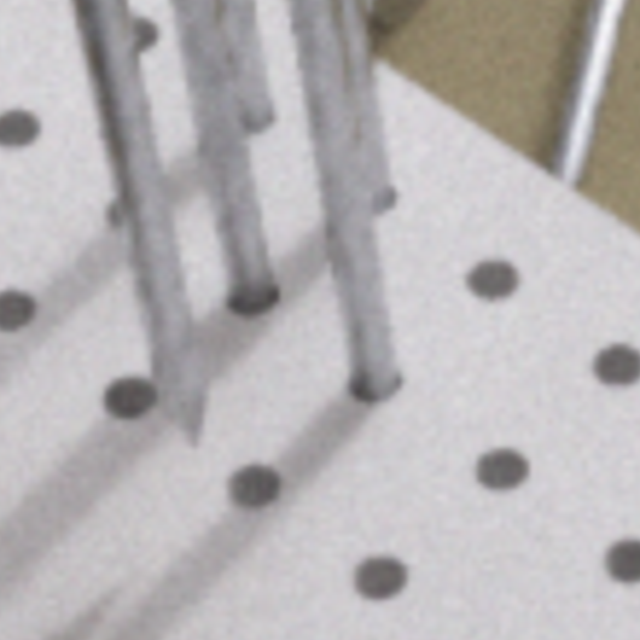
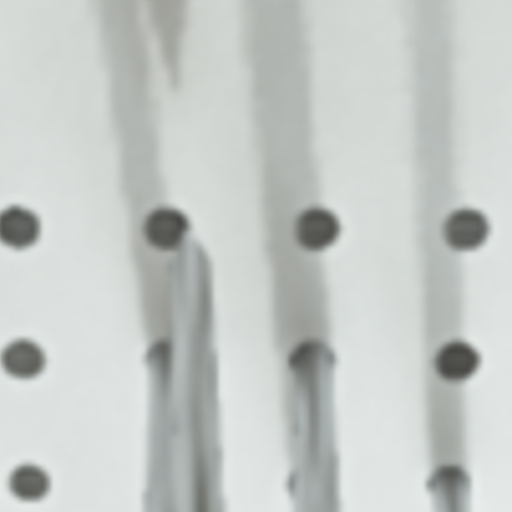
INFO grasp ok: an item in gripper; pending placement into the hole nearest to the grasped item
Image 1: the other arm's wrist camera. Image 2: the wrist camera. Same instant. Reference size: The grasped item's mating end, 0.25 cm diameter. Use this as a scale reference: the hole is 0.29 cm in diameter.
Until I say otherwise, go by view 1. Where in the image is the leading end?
x=194, y=445
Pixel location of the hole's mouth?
x=253, y=486
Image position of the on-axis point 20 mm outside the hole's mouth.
x=199, y=222
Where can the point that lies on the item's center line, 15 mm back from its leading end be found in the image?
x=149, y=236
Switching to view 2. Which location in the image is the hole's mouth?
x=167, y=228
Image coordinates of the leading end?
x=189, y=231
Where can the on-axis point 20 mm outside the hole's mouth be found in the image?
x=162, y=412
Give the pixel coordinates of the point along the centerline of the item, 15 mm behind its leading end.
x=194, y=376
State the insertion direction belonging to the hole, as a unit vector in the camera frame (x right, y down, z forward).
[0.00, -0.66, 0.75]
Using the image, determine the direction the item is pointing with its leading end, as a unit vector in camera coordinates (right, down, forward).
[-0.03, -0.68, 0.74]
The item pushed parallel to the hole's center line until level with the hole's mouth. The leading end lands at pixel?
x=189, y=196
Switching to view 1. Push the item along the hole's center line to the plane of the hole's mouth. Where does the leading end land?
x=205, y=497
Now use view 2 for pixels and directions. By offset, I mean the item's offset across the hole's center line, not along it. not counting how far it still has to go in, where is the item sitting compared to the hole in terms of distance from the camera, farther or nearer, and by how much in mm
nearer, 2.1 mm
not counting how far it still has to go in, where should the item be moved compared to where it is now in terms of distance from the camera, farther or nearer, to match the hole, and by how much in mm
farther, 2.1 mm
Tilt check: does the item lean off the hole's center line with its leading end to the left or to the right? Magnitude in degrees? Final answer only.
2° left
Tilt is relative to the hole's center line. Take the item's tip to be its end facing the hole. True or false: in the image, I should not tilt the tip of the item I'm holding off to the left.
True
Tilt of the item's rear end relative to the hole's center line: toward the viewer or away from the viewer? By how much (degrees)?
1° away
